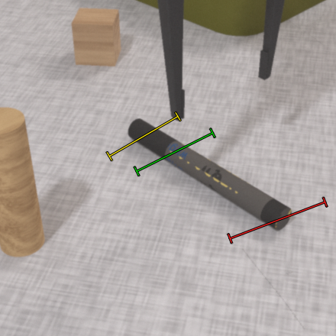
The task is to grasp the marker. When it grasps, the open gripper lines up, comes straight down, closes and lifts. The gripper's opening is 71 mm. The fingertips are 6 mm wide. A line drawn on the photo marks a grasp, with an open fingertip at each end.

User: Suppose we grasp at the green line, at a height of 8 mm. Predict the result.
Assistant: It's held firmly, and lifts cleanly.
